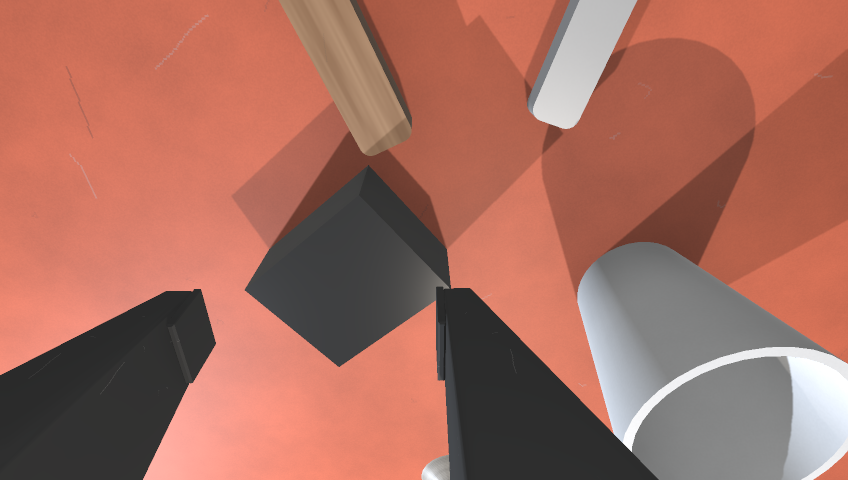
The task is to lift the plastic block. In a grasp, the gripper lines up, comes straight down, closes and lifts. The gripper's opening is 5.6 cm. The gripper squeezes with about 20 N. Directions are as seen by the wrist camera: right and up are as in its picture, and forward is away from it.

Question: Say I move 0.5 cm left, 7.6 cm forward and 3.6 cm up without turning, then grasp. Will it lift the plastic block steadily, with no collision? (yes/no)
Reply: no
